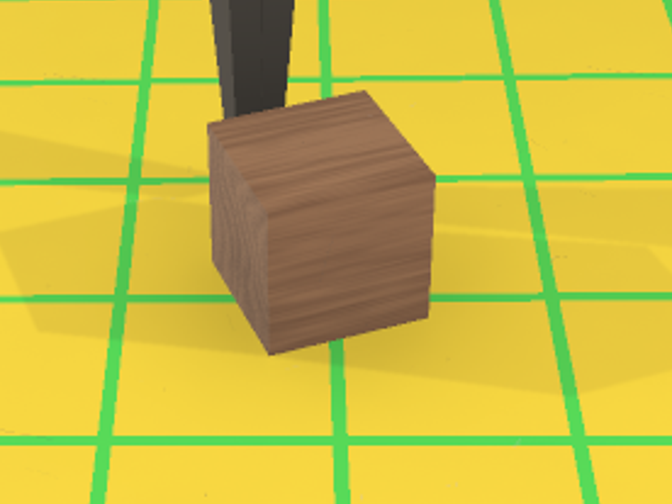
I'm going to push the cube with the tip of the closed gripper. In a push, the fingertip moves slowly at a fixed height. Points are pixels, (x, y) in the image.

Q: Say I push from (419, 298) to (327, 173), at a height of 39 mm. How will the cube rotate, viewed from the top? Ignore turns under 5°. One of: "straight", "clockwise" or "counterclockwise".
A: straight
